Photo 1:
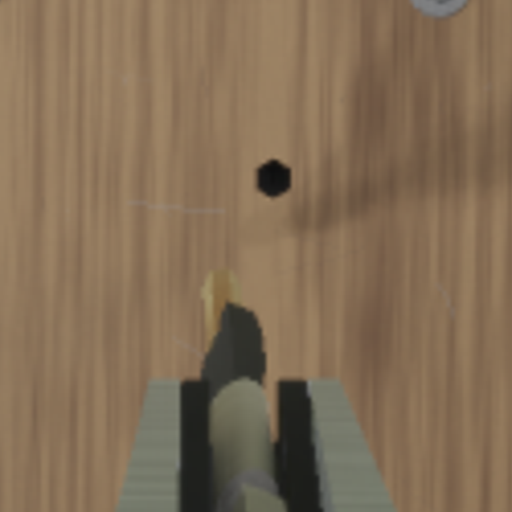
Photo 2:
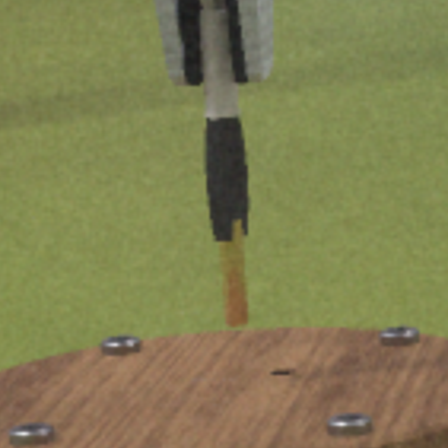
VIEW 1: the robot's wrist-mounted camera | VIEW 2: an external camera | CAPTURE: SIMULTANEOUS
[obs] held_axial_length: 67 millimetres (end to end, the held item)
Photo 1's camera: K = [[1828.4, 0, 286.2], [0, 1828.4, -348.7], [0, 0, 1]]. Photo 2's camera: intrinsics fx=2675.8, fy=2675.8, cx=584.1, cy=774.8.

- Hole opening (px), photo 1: (273, 178)
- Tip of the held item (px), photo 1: (221, 284)
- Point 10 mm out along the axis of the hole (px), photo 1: (277, 209)
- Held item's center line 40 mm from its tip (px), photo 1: (240, 464)
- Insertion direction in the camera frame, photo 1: [-0.05, -0.01, 1.00]
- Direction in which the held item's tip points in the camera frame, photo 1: [-0.07, 0.01, 1.00]
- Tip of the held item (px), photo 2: (236, 324)
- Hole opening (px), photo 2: (282, 372)
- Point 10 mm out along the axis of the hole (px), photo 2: (277, 310)
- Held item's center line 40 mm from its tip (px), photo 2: (219, 63)
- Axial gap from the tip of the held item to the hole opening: 9.5 mm
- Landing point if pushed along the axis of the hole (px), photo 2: (242, 384)
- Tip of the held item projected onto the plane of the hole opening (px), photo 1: (220, 252)
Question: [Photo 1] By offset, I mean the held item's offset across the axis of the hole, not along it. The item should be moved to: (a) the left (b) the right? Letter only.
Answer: b
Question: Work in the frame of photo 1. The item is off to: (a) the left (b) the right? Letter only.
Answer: a
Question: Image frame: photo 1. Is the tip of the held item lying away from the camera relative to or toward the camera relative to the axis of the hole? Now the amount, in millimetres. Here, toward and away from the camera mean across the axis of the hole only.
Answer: Away, 6.9 mm
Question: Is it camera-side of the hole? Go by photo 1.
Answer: No.
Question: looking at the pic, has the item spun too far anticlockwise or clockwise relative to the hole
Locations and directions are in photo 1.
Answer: clockwise
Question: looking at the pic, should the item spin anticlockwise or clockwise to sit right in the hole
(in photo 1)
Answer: anticlockwise
